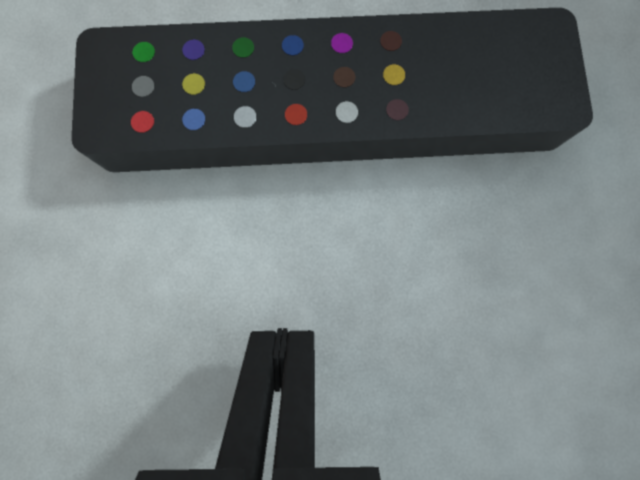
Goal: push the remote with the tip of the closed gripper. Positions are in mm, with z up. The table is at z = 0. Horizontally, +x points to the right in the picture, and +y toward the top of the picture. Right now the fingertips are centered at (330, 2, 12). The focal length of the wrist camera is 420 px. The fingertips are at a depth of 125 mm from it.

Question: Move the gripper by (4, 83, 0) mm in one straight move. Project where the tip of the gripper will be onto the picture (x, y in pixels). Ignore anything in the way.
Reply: (299, 87)

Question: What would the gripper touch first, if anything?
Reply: The remote
